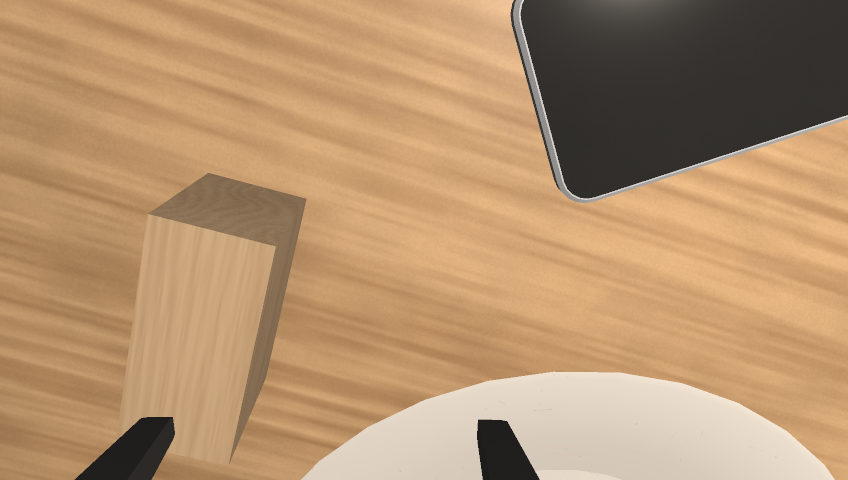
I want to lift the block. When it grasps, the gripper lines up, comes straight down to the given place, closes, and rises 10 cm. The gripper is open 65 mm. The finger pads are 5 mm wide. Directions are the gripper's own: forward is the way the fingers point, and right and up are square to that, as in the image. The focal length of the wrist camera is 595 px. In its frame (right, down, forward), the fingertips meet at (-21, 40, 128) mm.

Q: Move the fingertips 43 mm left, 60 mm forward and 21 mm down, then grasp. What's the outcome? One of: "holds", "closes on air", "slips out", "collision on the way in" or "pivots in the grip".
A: holds

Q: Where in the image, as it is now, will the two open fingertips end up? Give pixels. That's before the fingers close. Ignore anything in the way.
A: (114, 364) and (319, 366)

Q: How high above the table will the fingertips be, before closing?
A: 30 mm

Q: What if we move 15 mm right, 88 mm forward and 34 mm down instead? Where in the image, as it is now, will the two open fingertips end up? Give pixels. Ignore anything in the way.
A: (313, 355) and (487, 357)

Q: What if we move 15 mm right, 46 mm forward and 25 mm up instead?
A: (282, 244) and (518, 248)

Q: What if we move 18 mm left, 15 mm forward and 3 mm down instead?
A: (124, 397) and (396, 400)
